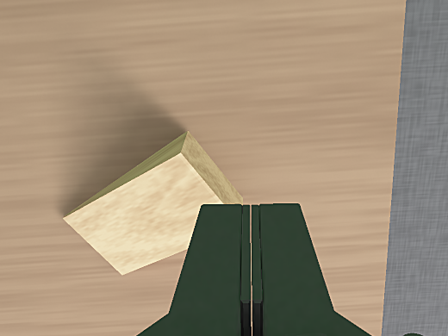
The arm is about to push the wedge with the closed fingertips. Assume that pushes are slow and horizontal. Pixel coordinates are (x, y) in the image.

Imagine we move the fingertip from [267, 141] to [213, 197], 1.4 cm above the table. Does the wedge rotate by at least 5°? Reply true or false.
true
